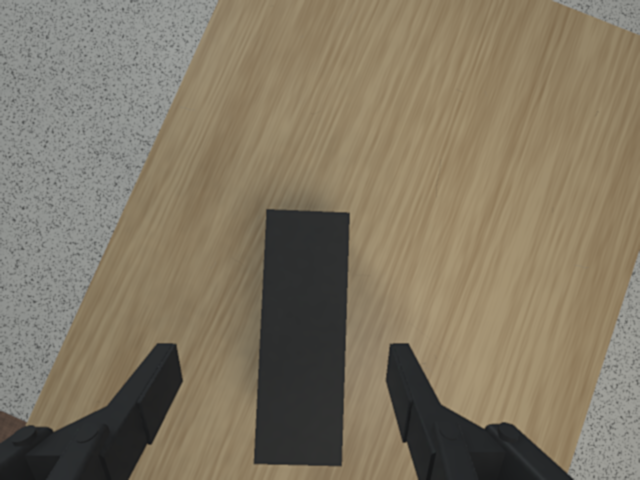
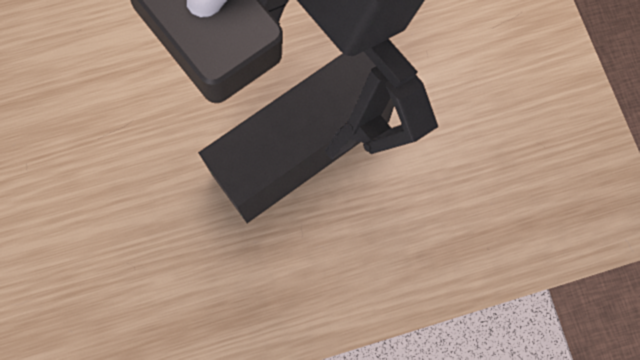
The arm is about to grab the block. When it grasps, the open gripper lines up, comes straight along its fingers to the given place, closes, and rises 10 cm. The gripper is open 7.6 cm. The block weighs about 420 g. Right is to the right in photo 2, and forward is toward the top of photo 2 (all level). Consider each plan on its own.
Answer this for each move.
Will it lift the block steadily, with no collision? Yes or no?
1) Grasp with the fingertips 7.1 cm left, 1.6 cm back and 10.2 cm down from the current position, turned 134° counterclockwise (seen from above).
No
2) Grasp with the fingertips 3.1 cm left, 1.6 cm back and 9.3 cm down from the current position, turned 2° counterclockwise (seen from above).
Yes
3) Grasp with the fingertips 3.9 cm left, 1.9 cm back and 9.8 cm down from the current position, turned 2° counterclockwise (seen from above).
Yes
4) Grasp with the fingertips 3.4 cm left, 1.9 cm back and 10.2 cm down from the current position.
Yes
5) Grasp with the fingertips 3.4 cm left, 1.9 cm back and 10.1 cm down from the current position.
Yes
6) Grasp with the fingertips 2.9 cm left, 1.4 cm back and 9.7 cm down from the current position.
Yes
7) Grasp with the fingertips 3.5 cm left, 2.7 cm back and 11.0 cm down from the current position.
Yes
